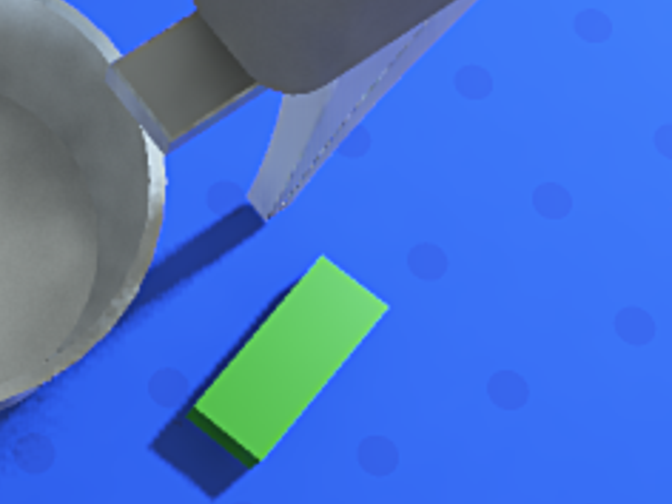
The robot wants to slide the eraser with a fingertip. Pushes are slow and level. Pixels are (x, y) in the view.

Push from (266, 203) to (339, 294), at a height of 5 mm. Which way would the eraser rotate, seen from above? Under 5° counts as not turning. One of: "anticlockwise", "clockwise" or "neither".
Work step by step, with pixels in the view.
In the view, it goes mostly down.
The center of mass is at (286, 362).
The push's line passes right of the center of mass.
Pushing down, right of the center of mass, turns it clockwise.
Answer: clockwise
